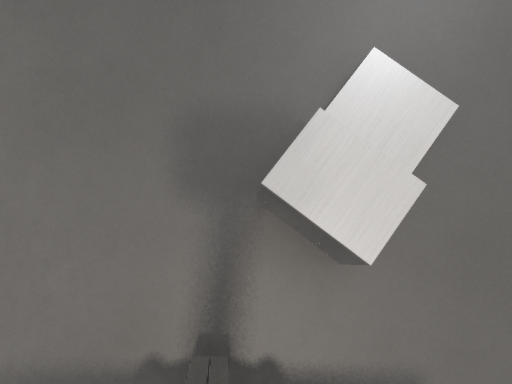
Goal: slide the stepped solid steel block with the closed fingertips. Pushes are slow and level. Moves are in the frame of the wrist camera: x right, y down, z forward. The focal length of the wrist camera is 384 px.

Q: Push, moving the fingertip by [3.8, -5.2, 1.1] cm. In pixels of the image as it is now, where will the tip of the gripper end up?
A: [320, 211]

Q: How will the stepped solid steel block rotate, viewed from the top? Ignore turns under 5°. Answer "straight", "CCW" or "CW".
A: straight

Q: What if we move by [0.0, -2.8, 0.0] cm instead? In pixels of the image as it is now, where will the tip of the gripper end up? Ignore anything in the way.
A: [210, 286]

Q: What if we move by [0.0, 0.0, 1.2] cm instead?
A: [214, 354]
